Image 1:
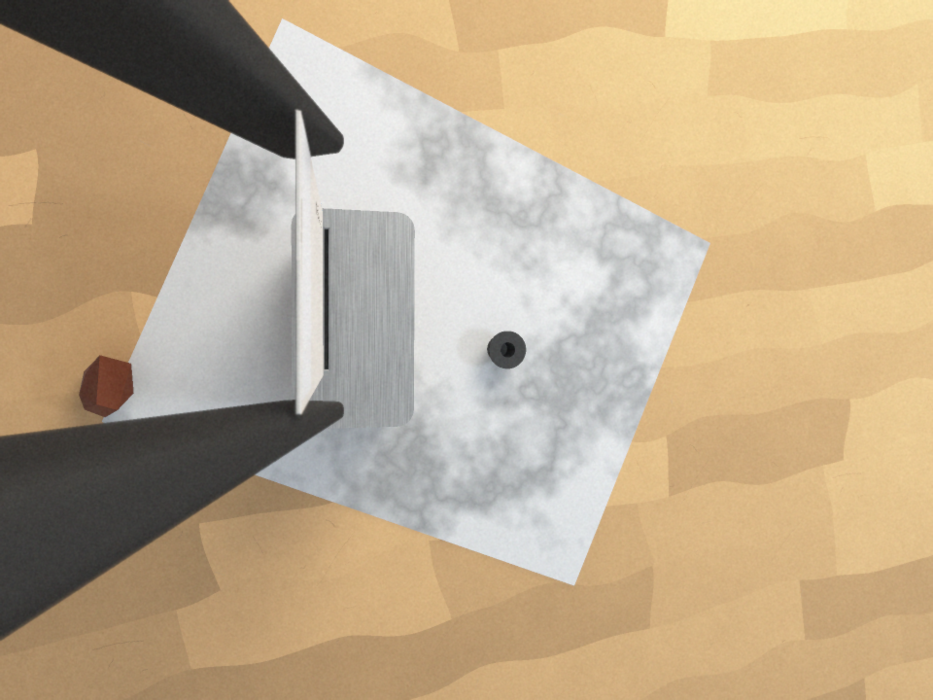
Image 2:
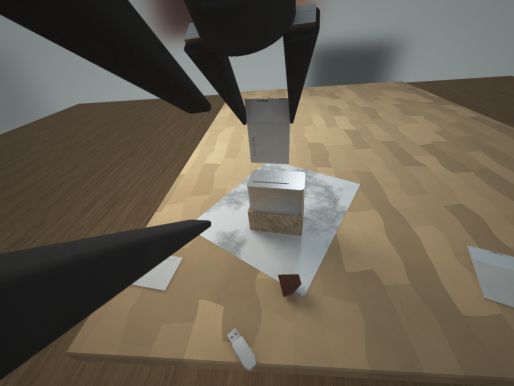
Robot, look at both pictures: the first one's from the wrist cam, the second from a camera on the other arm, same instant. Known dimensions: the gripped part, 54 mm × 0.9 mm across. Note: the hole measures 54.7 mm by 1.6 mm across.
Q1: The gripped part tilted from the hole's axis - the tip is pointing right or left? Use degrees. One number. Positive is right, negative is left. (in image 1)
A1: 0
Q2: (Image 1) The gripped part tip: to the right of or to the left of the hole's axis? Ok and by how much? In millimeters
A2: Left, 0.2 mm
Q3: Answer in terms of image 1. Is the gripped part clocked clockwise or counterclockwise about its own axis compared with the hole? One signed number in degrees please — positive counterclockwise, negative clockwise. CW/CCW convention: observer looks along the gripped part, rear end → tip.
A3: 0
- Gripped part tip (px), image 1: (321,294)
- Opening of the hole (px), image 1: (326,299)
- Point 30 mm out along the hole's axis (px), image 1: (322,294)
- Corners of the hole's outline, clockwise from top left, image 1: (324,230), (328,230), (328,367), (324,367)
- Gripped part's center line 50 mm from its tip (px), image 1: (311,281)
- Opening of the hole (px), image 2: (270,182)
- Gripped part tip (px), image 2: (269,163)
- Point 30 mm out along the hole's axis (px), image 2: (269,165)
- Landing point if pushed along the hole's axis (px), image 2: (270,182)
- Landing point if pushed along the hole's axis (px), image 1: (325,299)
